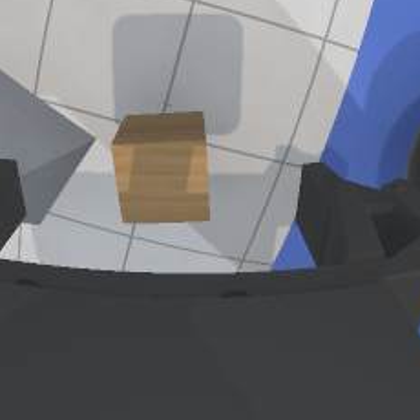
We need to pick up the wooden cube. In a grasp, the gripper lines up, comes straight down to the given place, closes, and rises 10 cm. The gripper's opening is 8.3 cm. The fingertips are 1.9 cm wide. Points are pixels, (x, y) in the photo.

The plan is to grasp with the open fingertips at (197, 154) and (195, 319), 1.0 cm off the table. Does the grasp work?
No.
